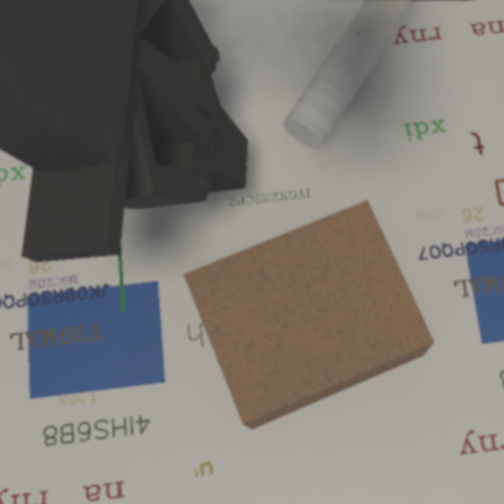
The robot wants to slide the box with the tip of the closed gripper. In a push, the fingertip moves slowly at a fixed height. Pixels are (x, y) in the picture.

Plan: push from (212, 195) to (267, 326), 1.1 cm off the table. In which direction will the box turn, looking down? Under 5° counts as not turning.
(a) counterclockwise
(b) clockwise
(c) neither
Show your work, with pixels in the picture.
In the picture, it goes mostly down.
The center of mass is at (308, 316).
The push's line passes left of the center of mass.
Pushing down, left of the center of mass, turns it counterclockwise.
Answer: a
